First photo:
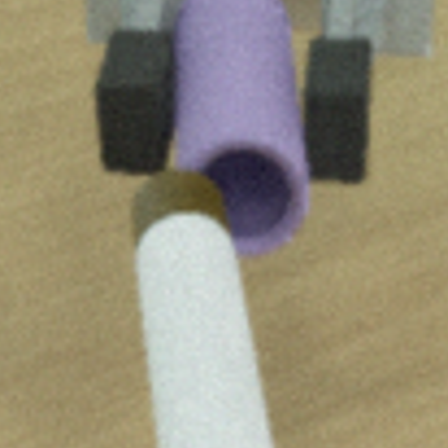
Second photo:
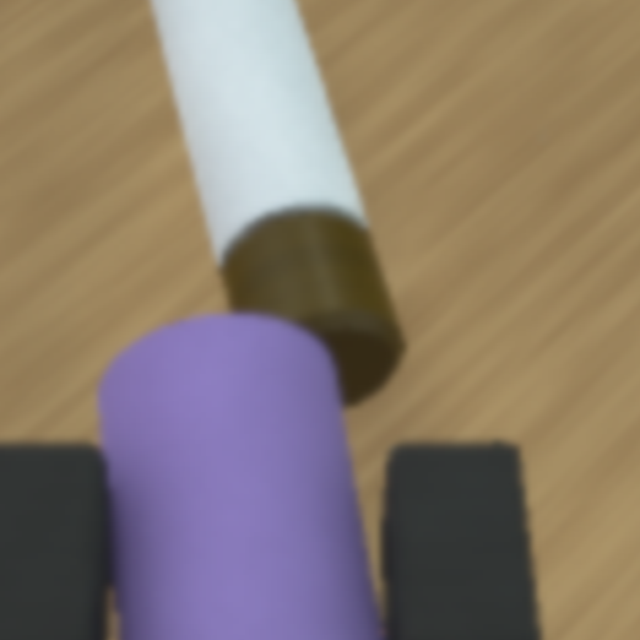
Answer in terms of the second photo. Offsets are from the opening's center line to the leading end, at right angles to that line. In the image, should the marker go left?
Yes
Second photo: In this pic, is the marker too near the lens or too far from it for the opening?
Too far
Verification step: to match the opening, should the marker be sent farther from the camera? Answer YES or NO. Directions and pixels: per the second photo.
NO
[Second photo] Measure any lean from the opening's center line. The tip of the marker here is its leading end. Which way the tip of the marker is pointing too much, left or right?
It points too much to the right.
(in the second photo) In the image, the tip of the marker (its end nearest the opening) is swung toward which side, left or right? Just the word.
right
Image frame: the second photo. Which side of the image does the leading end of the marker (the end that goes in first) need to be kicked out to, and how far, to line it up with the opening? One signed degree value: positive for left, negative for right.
4.6°
